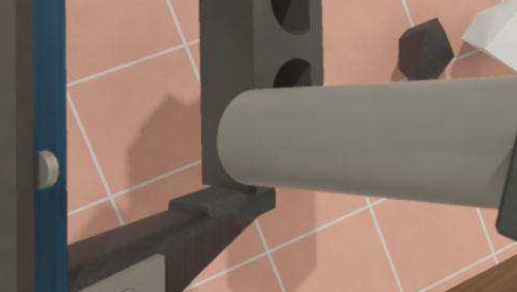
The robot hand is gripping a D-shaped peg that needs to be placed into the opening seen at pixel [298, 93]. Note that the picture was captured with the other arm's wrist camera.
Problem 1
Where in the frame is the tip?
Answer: (254, 136)

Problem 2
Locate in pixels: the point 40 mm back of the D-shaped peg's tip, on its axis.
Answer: (451, 140)

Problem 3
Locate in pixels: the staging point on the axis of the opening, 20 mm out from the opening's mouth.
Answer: (363, 93)

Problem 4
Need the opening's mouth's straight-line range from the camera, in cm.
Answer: 11.9 cm

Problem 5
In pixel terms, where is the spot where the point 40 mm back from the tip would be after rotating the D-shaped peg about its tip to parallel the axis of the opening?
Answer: (452, 150)

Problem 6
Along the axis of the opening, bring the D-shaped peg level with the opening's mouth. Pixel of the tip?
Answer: (208, 133)

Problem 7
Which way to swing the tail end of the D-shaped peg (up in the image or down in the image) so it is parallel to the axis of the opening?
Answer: Down

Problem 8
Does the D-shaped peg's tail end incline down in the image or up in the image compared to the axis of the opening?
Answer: Up

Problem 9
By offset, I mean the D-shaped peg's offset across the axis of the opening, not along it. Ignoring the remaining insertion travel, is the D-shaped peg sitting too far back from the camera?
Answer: No.

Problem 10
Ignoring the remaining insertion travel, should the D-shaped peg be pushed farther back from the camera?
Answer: Yes.

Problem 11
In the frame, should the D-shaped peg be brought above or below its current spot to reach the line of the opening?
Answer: Above

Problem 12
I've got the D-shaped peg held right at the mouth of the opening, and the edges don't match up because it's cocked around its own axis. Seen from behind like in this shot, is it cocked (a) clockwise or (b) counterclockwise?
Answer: b

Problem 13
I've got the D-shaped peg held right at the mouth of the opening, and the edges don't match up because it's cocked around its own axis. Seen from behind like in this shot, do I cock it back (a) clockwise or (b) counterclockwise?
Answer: a
